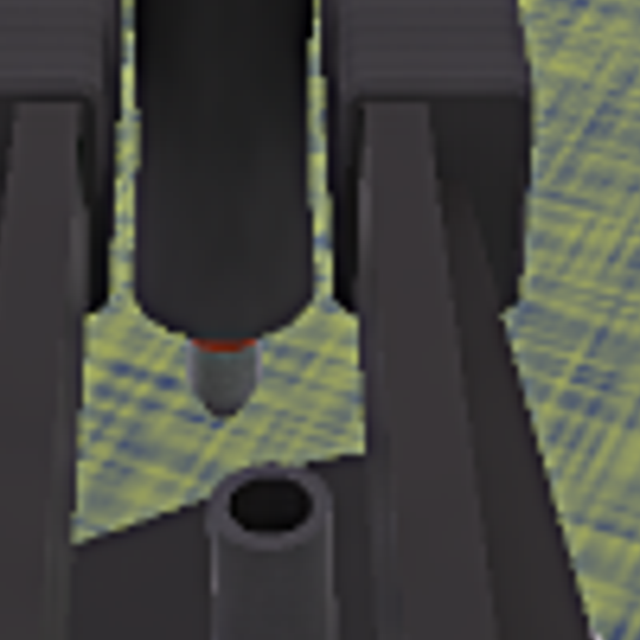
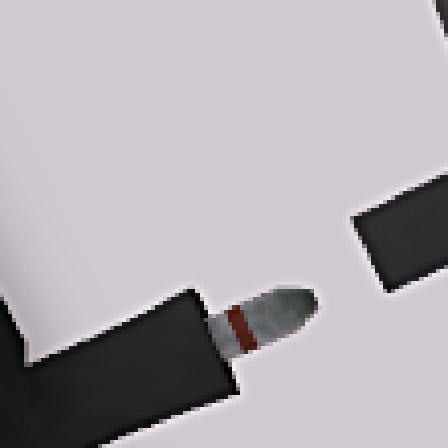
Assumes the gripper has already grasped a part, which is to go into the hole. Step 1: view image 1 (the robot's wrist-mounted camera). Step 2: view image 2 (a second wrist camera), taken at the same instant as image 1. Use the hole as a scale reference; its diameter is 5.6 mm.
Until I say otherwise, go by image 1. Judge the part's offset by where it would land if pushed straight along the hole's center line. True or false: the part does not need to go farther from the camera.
True
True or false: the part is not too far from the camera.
False
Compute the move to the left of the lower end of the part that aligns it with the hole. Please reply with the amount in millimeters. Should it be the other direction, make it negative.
-2.8
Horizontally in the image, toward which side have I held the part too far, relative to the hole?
The left.
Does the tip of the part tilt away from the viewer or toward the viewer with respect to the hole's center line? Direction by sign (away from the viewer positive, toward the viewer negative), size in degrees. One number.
0
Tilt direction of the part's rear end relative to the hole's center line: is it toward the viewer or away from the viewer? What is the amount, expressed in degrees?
0°
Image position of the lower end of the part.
[224, 409]
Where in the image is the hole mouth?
[270, 505]
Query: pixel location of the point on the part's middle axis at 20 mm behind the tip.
[223, 166]
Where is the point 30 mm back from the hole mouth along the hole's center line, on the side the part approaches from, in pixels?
[255, 141]
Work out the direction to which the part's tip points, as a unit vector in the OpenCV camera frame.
[0.00, 0.84, 0.54]
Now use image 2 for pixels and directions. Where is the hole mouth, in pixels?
[368, 256]
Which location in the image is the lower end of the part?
[315, 297]
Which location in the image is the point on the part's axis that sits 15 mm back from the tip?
[178, 356]
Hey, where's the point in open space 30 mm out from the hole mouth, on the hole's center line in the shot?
[93, 384]
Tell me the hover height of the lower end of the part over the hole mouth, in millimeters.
6.5 mm
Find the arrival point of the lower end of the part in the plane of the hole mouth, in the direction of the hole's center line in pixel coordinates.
[375, 270]
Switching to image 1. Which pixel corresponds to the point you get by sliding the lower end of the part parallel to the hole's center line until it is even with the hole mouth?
[227, 481]
